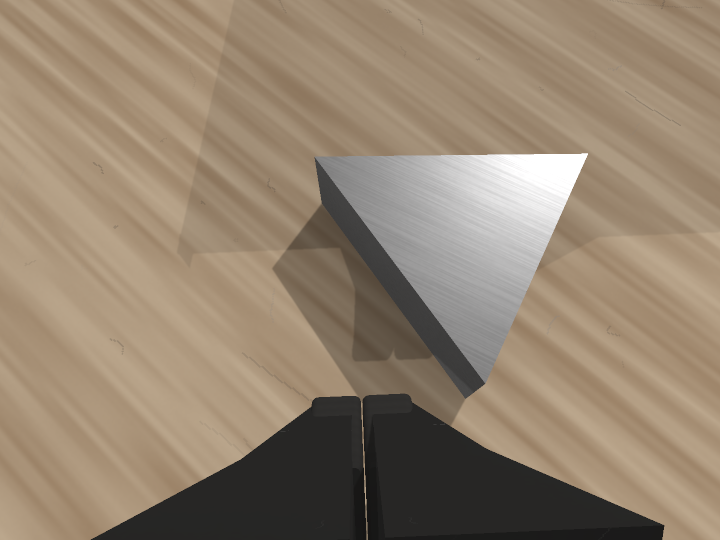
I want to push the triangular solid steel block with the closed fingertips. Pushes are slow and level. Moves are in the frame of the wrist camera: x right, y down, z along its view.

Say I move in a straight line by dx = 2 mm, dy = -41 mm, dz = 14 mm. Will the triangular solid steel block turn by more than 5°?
Yes

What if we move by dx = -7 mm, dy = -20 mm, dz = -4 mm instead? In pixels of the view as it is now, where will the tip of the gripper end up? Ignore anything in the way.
[320, 319]

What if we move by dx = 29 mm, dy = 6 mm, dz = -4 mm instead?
[541, 475]

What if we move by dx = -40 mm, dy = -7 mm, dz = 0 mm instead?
[128, 390]

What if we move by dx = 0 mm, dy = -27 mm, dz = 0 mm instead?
[362, 275]

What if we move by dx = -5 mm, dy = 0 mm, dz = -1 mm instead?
[335, 435]
